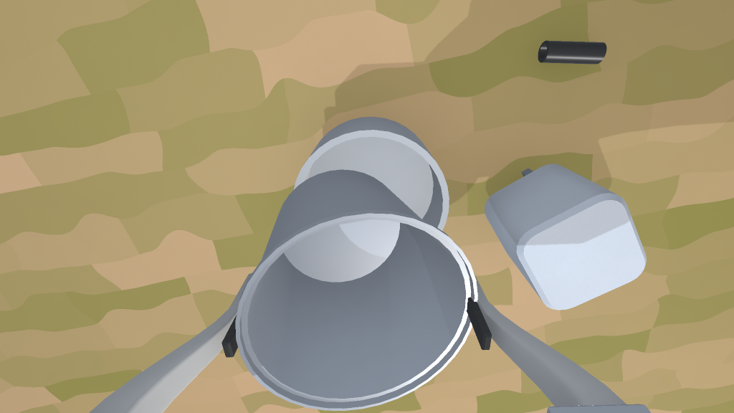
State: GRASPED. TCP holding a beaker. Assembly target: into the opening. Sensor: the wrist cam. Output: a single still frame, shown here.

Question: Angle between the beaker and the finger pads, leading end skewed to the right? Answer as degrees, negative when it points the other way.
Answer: -11.0
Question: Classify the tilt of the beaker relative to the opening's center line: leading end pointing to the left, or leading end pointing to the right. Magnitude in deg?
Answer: left, 10.9 degrees
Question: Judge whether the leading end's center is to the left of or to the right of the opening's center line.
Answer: left
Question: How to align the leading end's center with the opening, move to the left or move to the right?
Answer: right
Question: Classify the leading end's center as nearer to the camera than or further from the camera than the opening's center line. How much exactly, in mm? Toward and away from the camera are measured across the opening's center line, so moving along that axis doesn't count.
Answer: further, 8.4 mm
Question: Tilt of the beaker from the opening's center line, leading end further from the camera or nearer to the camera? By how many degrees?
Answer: further, 1.8 degrees
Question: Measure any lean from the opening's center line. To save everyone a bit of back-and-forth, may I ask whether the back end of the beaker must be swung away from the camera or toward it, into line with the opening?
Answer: Away
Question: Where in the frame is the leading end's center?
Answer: [341, 230]
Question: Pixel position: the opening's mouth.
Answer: [370, 208]
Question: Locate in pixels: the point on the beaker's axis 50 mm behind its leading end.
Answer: [360, 309]
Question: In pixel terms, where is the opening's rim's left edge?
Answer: [298, 202]
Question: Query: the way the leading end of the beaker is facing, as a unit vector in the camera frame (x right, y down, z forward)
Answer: [-0.19, -0.37, 0.91]
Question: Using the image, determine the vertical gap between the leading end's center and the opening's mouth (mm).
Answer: 6.1 mm
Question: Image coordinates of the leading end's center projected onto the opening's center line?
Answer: [370, 214]
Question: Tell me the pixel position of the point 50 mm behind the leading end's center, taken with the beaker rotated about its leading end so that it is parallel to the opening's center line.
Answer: [326, 313]
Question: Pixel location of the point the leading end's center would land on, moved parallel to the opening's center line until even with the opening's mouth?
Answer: [342, 223]
